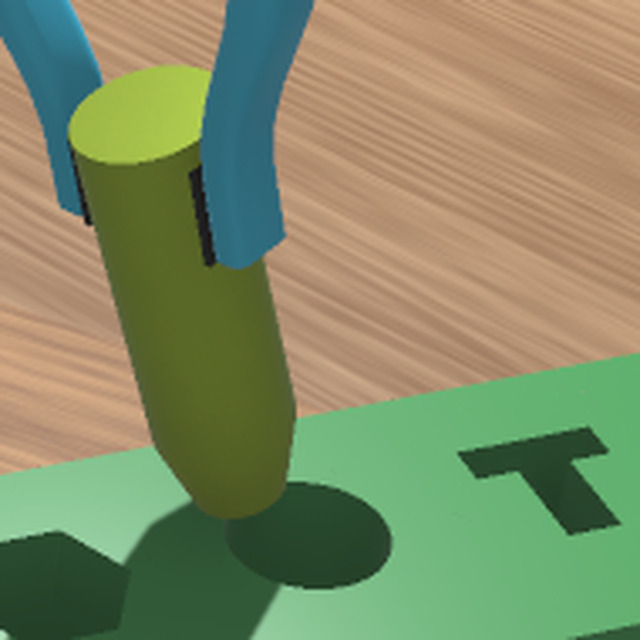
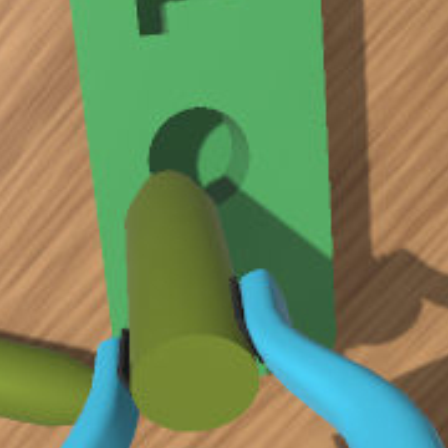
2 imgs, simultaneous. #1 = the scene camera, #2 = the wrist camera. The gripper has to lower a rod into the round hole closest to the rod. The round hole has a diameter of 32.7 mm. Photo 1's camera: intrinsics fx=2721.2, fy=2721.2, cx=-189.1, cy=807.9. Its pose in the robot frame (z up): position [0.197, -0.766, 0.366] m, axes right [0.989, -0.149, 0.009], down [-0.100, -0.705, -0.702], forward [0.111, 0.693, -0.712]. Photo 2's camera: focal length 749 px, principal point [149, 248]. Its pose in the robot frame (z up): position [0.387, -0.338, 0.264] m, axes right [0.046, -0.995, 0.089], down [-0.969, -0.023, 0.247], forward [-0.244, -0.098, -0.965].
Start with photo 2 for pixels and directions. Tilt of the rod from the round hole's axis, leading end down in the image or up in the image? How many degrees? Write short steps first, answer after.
Leading end at [168, 197]
50 mm back along its center line: [181, 287]
If it were straight, that would be at [190, 233]
The difference has a component of 56.8 px down in the image
At about 3.79 px/mm, that's 56.8 / 3.79 = 15.0 mm
Its tail end leans asin(15.0 / 50) = 17° that way, so its leading end points up in the image
Answer: Up, 17°
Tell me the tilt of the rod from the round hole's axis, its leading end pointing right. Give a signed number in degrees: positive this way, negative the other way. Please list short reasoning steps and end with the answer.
Leading end at [168, 197]
50 mm back along its center line: [181, 287]
If it were straight, that would be at [190, 233]
The difference has a component of 7.6 px left
At about 3.9 px/mm, that's 7.6 / 3.9 = 1.9 mm
Its tail end leans asin(1.9 / 50) = 2° that way, so its leading end points right
Answer: 2
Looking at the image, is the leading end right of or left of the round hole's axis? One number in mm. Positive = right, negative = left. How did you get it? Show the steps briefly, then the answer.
Leading end at [168, 197], round hole at [199, 159]
Gap along the axis ≈ 5.3 mm
Pushed straight in, it lands at [166, 194]
Its miss has a component of 32.7 px left
Scale that way ≈ 3.1 px/mm
Offset = 32.7 / 3.1 = 10.5 mm
Answer: -10.5
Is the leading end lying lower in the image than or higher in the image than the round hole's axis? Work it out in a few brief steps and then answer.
Leading end at [168, 197], round hole at [199, 159]
Gap along the axis ≈ 5.3 mm
Pushed straight in, it lands at [166, 194]
Its miss has a component of 34.5 px down in the image
Scale that way ≈ 3.1 px/mm
Offset = 34.5 / 3.1 = 11.1 mm
Answer: Lower
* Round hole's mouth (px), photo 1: [307, 534]
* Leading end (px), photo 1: [239, 486]
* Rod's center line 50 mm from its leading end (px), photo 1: [189, 283]
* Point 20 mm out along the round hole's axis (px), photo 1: [322, 452]
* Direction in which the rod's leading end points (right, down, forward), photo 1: [0.29, 0.66, 0.70]
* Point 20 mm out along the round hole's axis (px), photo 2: [209, 168]
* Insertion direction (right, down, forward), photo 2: [-0.09, -0.25, 0.96]
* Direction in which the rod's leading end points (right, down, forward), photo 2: [-0.05, -0.53, 0.85]
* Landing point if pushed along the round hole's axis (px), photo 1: [236, 507]
